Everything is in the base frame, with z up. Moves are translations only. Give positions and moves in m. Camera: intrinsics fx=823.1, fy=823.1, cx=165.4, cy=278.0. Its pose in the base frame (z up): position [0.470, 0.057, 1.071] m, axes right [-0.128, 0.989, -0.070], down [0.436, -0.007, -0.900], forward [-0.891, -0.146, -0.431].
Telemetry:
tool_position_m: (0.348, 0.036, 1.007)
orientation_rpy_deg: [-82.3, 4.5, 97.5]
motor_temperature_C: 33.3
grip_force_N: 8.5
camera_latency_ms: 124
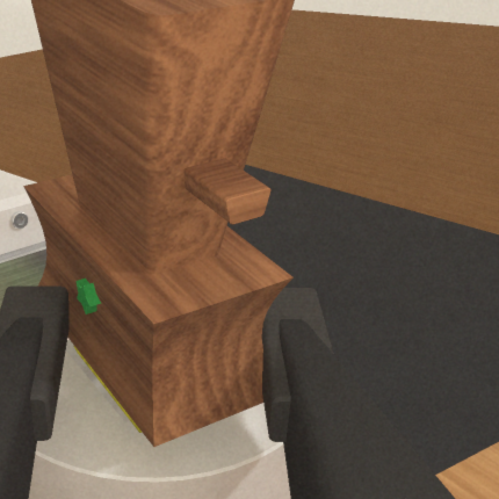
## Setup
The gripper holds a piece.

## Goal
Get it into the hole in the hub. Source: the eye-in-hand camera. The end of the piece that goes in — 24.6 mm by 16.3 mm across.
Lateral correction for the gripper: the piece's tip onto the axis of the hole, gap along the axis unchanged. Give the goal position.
(0.343, 0.032, 1.008)
